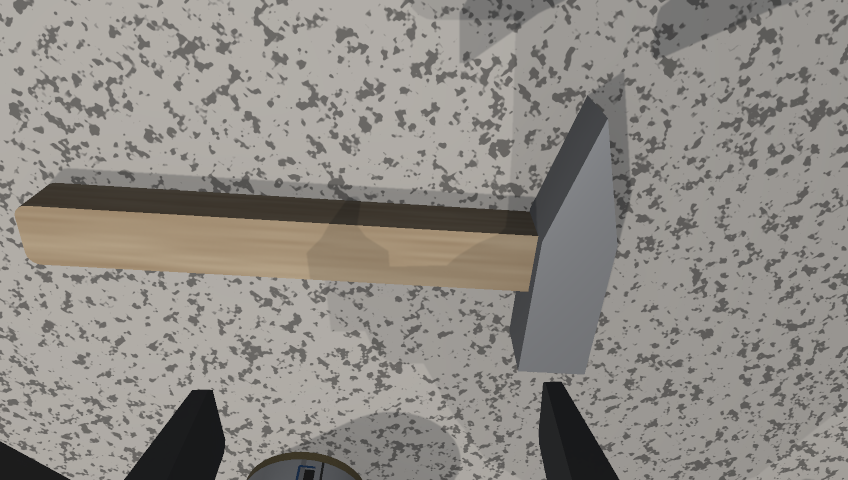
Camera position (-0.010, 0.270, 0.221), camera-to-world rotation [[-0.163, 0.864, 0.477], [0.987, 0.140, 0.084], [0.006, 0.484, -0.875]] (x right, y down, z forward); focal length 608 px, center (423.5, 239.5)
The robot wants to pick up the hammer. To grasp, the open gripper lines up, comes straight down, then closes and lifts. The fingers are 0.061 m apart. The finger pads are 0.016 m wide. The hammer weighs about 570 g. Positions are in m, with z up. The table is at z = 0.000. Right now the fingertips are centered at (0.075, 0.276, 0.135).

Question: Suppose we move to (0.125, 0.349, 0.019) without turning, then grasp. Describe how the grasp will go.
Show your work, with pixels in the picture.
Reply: Open fingertips: (483, 315) and (633, 312)
Their height above the table: 0.019 m
Way in: clear.
The fingers overlap it by 0.009 m from their tips.
Width at the pads: 0.028 m
Once gripped, the pads press on it about 5° from head-on.
Weight: about 570 g
Center of mass: (534, 262), 0.023 m horizontally from the middle of where it's gripped
The pads can hold that.
Answer: It's held firmly, and lifts cleanly.

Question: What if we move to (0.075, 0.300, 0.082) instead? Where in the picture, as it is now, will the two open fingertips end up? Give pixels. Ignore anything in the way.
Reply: (368, 280) and (594, 274)

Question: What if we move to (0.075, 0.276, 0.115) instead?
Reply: (245, 347) and (524, 341)

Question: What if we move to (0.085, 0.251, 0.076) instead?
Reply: (191, 274) and (408, 269)

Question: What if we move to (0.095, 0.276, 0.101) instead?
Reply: (257, 374) and (496, 369)

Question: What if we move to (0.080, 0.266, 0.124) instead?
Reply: (187, 387) and (478, 380)

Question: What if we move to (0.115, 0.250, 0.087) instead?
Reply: (178, 381) and (389, 377)

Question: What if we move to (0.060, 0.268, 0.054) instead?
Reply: (272, 171) and (479, 166)
